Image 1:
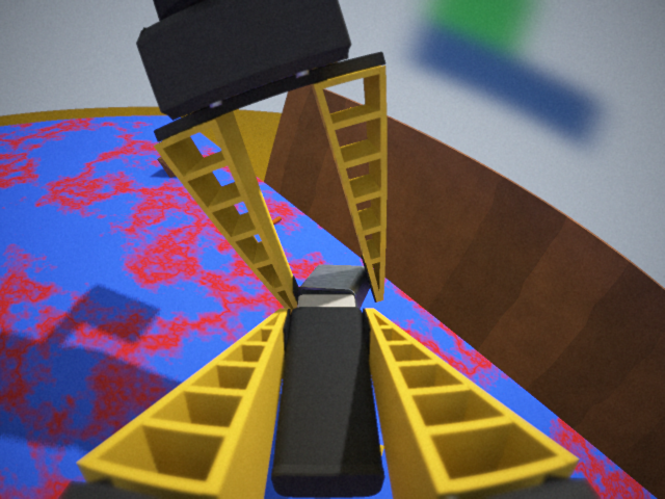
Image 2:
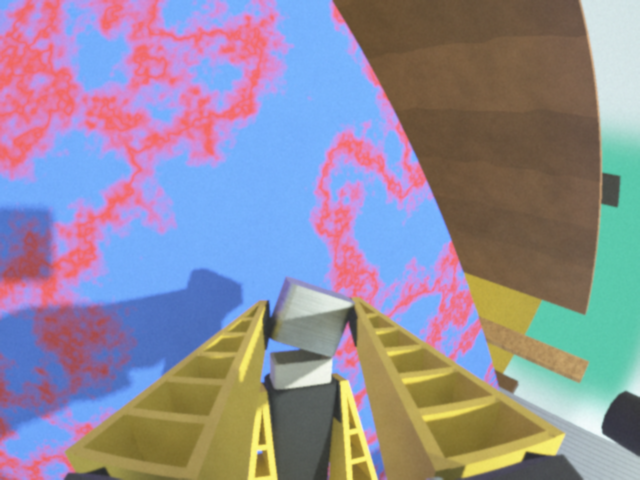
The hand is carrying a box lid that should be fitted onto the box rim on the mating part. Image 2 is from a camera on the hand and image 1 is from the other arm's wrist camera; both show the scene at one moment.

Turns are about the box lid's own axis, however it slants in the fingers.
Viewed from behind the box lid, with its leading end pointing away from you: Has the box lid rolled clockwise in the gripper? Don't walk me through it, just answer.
No
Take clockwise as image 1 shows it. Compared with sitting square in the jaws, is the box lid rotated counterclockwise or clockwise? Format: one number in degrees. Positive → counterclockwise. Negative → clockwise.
-10
